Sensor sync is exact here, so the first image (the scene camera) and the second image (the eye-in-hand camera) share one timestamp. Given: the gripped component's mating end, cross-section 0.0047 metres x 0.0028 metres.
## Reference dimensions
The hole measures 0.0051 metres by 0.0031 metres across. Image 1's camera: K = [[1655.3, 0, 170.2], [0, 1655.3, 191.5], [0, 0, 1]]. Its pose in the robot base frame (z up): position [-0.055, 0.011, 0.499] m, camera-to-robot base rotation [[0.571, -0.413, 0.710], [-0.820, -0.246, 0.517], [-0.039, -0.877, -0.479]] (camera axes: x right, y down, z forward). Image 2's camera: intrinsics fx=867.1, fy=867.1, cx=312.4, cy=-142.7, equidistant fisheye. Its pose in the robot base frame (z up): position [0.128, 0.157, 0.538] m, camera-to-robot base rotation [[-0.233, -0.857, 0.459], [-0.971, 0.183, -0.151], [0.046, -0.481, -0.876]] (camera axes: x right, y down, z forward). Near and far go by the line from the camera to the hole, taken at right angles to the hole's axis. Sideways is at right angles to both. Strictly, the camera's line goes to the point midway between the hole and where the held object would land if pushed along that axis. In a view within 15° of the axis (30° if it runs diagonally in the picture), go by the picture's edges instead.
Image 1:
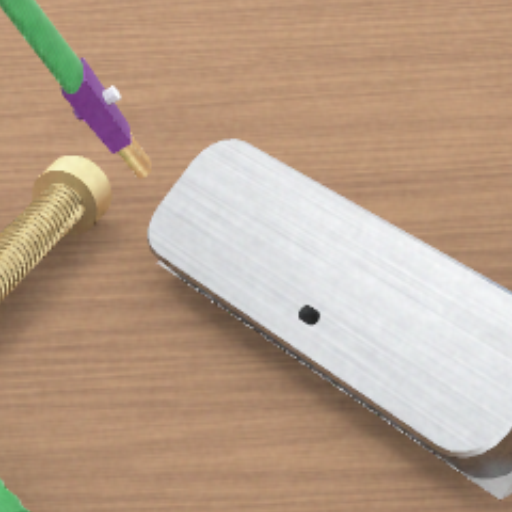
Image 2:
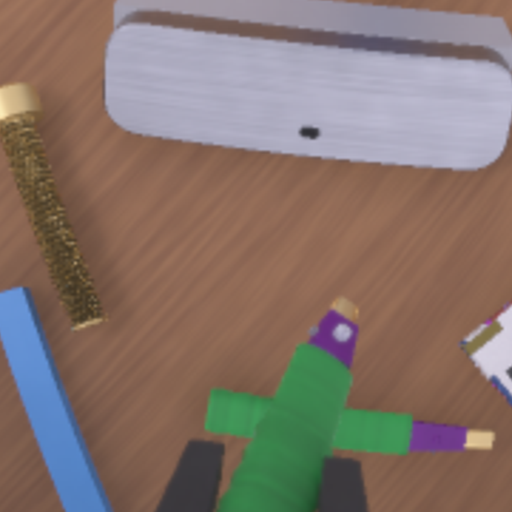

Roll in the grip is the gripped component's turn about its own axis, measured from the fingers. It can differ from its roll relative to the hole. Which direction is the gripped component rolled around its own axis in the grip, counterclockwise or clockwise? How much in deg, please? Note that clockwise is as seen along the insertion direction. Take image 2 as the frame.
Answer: clockwise, 29°
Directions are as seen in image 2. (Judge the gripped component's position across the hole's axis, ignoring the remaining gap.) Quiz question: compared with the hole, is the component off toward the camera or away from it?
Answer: Away from it
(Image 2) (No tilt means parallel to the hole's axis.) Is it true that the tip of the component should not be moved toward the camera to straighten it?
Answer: No
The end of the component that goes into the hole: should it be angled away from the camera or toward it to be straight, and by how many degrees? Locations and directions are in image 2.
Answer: Toward the camera, 12°
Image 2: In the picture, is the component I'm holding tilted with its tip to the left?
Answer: No
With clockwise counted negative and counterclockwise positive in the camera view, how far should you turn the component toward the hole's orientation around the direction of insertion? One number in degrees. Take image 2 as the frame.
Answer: +28°
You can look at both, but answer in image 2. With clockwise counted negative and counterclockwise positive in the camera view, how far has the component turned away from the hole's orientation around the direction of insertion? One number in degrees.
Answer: -28°
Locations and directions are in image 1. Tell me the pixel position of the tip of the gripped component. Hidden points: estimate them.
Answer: (143, 169)
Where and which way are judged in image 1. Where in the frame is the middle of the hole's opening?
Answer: (309, 315)
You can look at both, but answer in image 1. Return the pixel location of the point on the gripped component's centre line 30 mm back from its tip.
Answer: (32, 23)
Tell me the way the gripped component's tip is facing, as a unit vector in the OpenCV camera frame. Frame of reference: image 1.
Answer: [0.52, 0.69, 0.51]
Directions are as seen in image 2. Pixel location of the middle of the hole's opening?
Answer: (309, 132)
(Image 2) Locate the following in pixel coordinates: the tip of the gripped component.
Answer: (345, 306)
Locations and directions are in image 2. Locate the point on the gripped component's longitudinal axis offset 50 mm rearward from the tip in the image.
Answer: (279, 480)
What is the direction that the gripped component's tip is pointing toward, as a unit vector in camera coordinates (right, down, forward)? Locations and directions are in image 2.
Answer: [0.19, 0.03, 0.98]
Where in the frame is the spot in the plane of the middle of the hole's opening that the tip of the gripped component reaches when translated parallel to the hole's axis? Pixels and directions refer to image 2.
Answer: (344, 140)
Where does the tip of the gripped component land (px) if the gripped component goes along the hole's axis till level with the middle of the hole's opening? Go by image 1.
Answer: (335, 340)
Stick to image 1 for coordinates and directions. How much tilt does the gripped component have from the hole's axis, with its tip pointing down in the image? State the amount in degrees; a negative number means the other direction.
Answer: 9
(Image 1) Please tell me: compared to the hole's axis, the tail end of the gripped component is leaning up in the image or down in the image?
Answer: up
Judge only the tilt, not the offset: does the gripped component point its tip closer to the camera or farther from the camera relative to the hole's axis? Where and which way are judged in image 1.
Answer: closer
